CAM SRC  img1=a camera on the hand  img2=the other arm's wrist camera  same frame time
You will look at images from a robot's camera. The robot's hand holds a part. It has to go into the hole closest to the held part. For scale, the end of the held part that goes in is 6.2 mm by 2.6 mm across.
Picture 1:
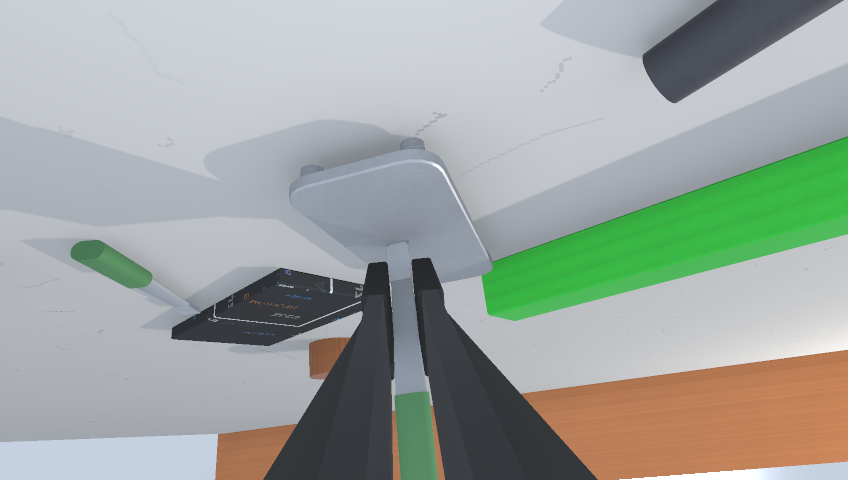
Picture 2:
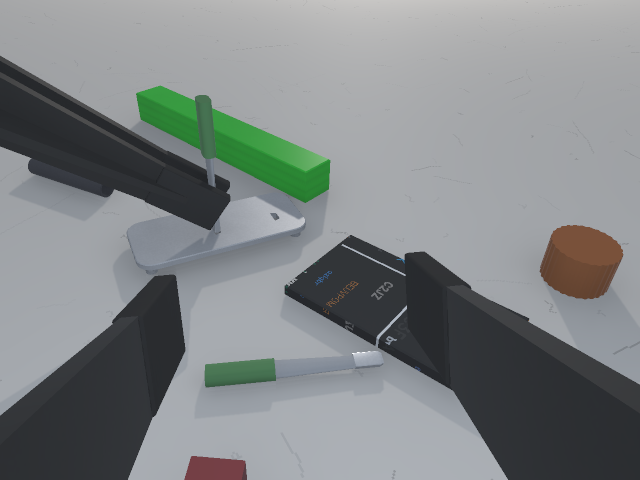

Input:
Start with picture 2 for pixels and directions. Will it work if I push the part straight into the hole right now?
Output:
Yes. It's lined up and straight, so push it straight in.
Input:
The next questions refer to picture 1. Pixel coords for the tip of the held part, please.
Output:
(398, 244)
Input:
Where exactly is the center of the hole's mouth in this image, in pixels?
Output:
(398, 244)
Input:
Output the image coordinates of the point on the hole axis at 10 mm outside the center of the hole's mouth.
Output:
(401, 279)
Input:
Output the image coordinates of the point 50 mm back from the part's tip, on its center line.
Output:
(416, 450)
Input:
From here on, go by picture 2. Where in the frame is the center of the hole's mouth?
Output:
(216, 230)
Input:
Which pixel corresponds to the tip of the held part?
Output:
(216, 230)
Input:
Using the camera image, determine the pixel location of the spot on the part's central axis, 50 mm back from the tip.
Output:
(205, 126)
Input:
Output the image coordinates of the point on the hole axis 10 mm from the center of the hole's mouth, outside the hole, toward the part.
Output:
(214, 211)
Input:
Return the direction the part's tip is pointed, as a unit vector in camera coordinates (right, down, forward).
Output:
[-0.03, 0.80, 0.60]
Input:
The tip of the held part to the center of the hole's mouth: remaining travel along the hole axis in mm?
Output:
0.2 mm
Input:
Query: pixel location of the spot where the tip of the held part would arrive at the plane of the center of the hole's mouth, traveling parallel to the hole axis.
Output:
(216, 230)
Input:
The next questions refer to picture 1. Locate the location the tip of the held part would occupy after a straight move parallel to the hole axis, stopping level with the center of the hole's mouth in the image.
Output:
(398, 244)
